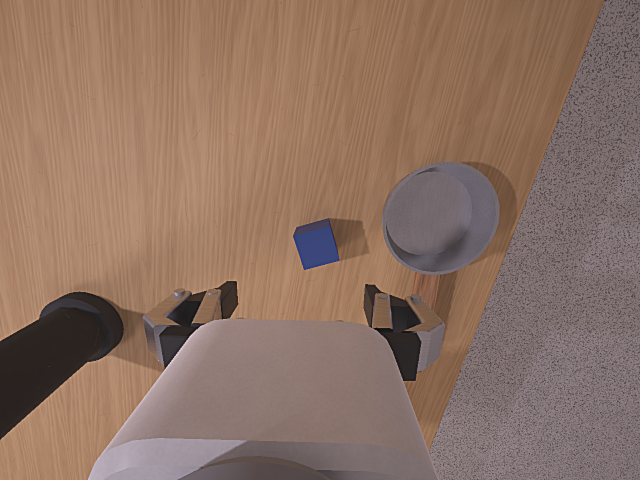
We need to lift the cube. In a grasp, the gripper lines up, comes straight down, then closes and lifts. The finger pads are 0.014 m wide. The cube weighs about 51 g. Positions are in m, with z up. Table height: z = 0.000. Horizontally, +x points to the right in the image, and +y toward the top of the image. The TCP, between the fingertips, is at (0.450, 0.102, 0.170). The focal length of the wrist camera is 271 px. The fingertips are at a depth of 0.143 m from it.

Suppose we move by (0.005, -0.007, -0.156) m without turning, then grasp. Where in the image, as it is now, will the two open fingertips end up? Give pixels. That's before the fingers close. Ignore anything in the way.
(285, 230) and (347, 232)

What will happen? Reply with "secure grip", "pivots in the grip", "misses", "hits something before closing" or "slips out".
secure grip

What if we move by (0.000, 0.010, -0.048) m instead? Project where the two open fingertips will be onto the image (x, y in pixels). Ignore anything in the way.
(257, 247) and (354, 249)

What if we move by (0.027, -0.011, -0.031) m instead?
(295, 286) and (398, 289)

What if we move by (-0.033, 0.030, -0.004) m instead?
(169, 236) and (300, 239)

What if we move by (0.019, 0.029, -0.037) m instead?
(281, 223) and (387, 225)
